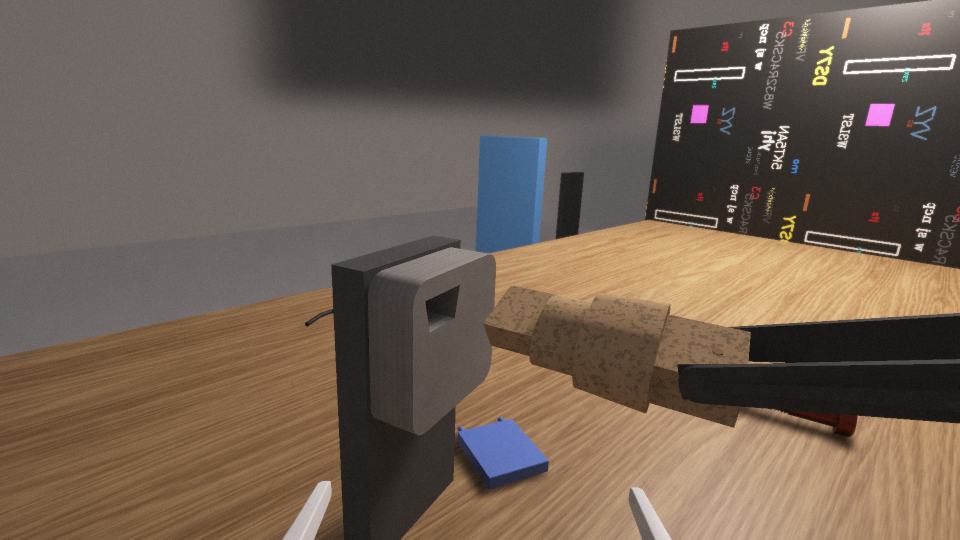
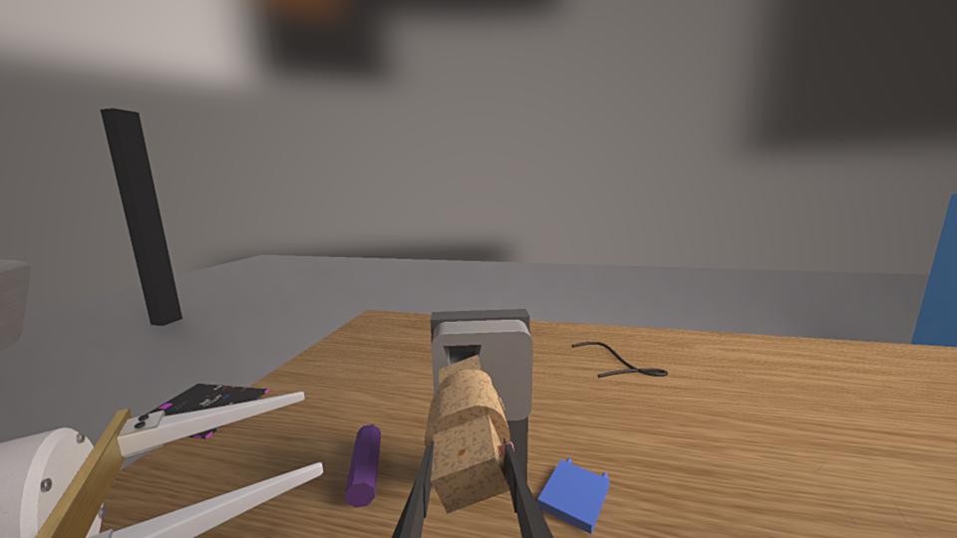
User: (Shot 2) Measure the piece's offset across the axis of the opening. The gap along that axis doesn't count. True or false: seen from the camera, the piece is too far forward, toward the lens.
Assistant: True
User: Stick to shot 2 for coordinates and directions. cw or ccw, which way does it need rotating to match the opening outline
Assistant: cw
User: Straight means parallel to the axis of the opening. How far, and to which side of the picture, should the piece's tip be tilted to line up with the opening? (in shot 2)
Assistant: 2° to the right
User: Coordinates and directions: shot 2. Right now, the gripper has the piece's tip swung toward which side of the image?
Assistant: Left
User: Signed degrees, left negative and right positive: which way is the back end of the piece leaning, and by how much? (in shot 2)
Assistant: +2°
